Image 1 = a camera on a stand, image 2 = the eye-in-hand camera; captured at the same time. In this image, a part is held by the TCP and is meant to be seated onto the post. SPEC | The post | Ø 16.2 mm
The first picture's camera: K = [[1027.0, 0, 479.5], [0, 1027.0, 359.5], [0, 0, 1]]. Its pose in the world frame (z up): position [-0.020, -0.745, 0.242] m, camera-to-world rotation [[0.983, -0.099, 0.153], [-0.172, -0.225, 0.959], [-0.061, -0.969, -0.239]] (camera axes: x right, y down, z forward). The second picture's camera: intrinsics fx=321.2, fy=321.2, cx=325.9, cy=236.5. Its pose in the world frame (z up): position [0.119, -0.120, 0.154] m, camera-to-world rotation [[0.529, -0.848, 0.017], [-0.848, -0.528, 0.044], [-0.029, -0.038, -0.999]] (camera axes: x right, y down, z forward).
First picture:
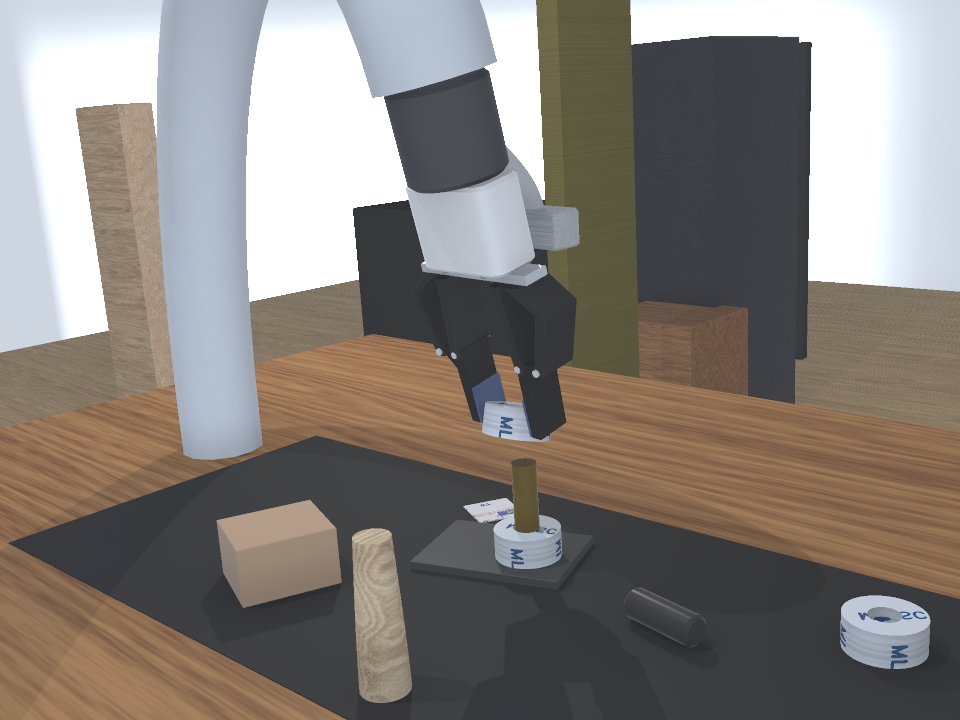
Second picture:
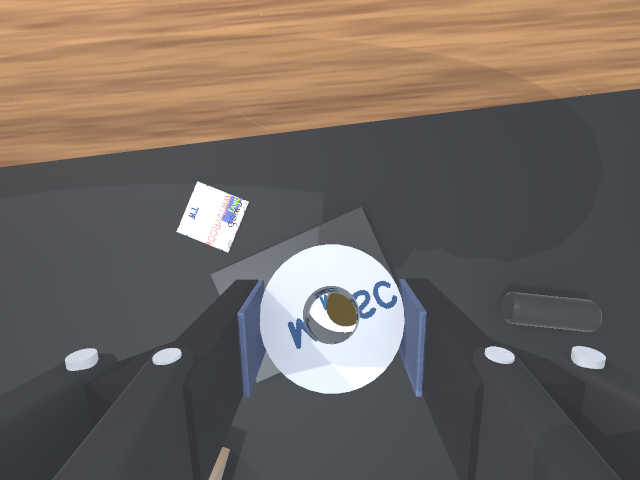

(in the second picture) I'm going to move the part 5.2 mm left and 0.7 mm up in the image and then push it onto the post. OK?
Not yet. That move goes the wrong way. Tilt the part's tail end 14° down in the image, pivoting on its leading end. Move the part 5.2 mm right and 0.7 mm up in the image. Then push it straight on.
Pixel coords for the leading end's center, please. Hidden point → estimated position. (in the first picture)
[515, 435]
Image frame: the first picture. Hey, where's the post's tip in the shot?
[523, 462]
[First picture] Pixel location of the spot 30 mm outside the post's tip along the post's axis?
[521, 417]
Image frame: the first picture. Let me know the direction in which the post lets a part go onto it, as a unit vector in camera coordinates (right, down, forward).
[0.06, 0.97, 0.24]
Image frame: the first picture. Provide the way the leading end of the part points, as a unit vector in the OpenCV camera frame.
[-0.11, 0.99, 0.06]
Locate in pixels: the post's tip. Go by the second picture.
[345, 306]
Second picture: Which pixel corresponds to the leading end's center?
[332, 317]
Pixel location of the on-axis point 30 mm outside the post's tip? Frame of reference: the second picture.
[348, 323]
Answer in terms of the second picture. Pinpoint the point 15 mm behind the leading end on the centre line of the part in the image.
[331, 314]
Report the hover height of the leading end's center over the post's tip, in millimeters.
17.1 mm
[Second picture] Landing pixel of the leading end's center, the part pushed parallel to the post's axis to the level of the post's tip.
[333, 308]
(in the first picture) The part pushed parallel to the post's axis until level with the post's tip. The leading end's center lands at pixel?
[517, 461]
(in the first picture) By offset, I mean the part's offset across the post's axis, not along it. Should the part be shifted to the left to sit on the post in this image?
No
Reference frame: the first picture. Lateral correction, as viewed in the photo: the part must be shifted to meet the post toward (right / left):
Right
